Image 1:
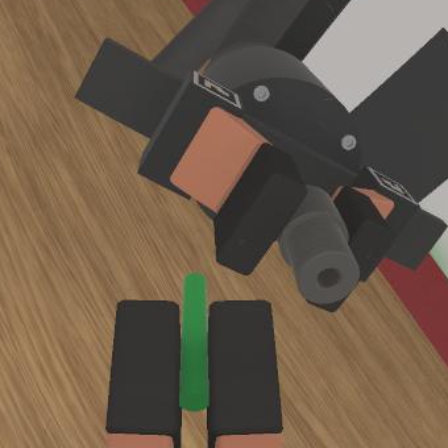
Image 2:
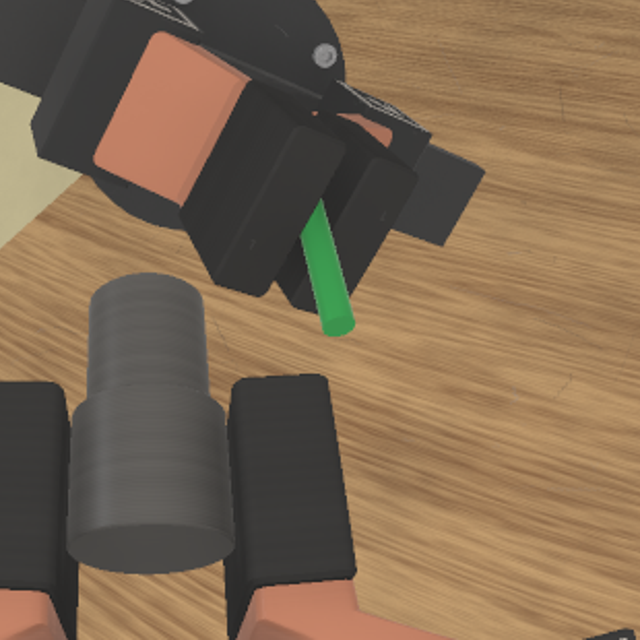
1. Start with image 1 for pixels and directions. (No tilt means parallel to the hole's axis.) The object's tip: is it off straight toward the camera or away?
Toward, by 4°.

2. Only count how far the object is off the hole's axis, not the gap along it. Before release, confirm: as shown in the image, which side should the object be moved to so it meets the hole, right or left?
Right

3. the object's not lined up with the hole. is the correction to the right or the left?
to the right

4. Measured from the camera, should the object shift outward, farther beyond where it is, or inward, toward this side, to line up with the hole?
Outward
